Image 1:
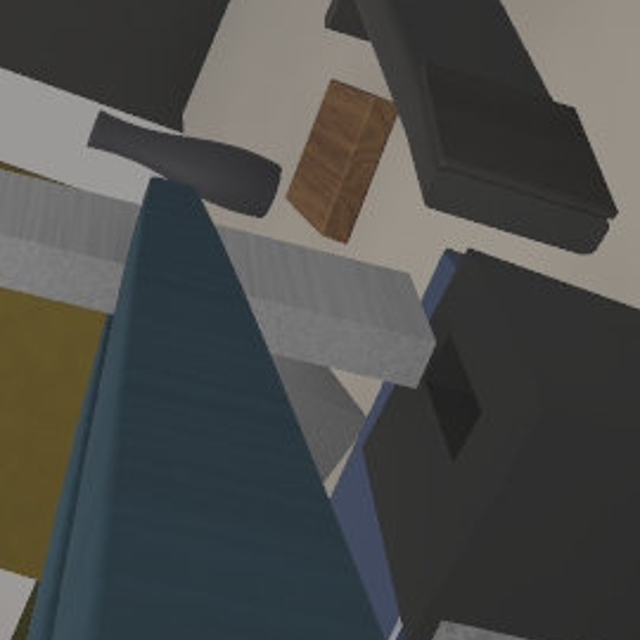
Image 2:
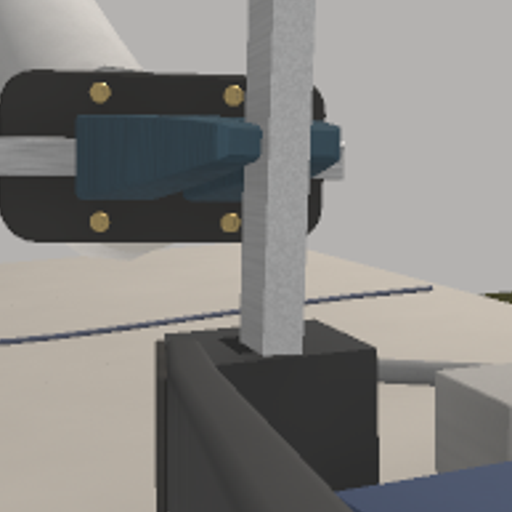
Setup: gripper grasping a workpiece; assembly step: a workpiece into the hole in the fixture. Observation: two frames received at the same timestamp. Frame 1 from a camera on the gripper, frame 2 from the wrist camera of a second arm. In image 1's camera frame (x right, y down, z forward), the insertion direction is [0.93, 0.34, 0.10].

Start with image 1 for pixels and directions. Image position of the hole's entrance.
[451, 394]
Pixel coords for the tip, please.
[412, 328]
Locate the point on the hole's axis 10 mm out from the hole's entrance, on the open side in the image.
[367, 365]
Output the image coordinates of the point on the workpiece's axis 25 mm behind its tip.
[213, 278]
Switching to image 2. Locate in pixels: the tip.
[269, 347]
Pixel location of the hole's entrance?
[245, 344]
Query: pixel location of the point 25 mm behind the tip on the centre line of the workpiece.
[274, 193]
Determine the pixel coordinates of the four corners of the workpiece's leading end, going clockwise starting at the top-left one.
[239, 341], [276, 340], [302, 354], [262, 355]
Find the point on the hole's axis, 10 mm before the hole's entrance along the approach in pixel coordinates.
[243, 288]
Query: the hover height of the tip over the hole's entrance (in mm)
1.7
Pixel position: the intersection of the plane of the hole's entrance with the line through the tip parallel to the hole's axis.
[270, 358]
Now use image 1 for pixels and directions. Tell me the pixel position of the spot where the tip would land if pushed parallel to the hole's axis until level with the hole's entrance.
[425, 333]
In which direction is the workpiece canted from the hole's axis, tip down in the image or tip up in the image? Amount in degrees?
5° up
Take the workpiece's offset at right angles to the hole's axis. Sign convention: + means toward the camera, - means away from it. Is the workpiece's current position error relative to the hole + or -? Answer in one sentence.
The error is -.
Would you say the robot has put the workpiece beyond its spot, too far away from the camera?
Yes
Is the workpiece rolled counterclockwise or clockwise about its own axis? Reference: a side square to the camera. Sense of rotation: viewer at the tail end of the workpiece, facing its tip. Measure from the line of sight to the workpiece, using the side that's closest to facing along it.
Clockwise
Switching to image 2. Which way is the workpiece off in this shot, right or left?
It's off to the right.
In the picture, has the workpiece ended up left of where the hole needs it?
No
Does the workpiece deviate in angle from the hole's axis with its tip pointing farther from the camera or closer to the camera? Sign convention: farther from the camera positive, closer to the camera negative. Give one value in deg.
-3
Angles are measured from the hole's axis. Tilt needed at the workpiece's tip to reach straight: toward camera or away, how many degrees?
Away, 3°
